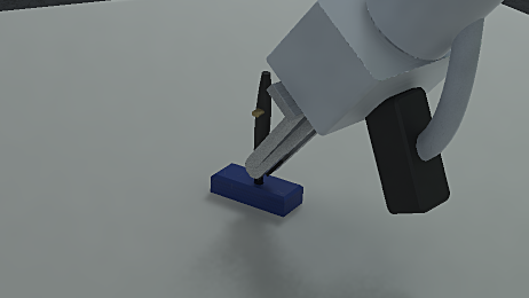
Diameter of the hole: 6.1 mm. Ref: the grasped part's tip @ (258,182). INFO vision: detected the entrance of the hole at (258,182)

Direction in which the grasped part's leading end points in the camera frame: [-0.04, 0.92, 0.39]
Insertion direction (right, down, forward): [-0.04, 0.94, 0.34]
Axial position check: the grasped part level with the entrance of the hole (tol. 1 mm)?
Yes
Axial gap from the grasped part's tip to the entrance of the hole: 0.03 cm
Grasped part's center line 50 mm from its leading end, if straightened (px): (263,105)
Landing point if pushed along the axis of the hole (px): (258,182)
